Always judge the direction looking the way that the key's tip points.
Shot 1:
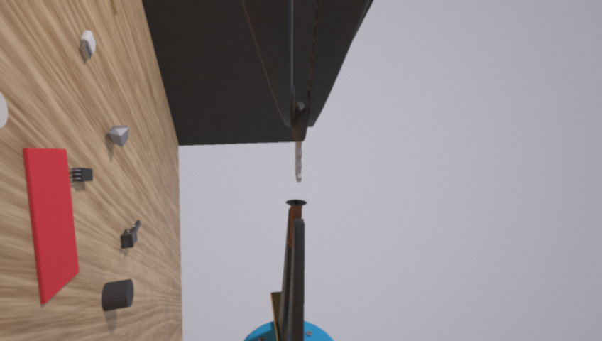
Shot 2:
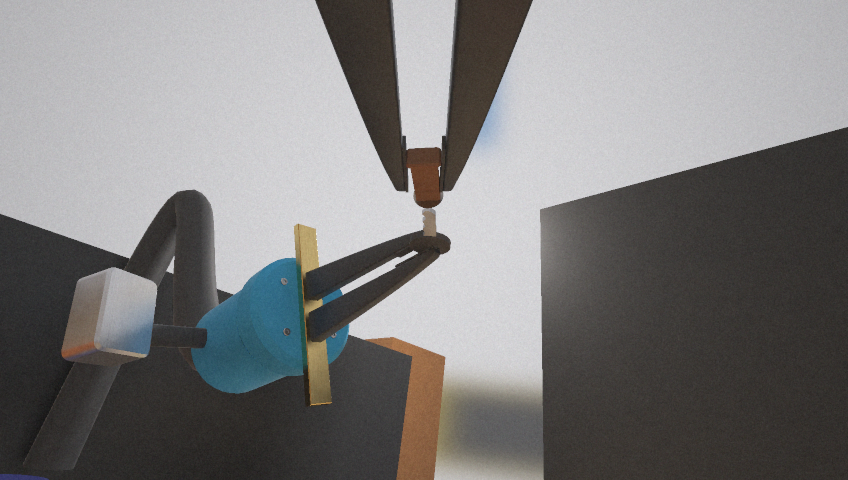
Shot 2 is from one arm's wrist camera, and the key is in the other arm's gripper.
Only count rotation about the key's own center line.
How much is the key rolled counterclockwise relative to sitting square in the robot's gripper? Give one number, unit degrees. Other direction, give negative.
16
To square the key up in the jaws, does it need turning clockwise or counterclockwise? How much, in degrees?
Clockwise, 16 degrees
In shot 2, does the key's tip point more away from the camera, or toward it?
Toward
